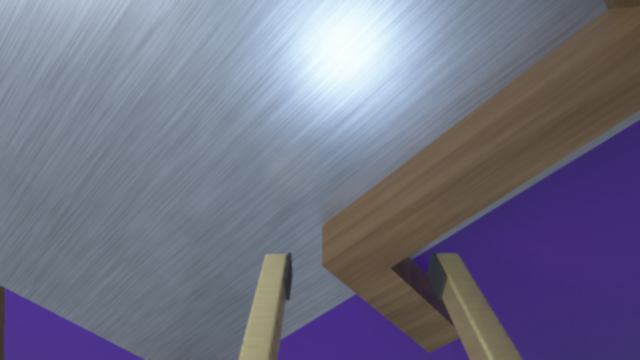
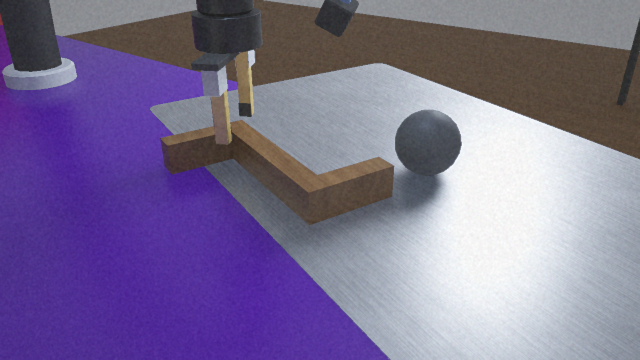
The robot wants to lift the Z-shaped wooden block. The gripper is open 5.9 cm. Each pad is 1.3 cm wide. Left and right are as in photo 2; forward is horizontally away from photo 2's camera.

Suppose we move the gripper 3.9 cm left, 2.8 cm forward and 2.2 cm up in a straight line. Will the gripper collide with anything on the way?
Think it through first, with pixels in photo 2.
Path of the gripper's tip: (236, 127) to (199, 96)
Height above the table: 2.7 cm to 4.9 cm
Nothing is in the way.
Answer: No
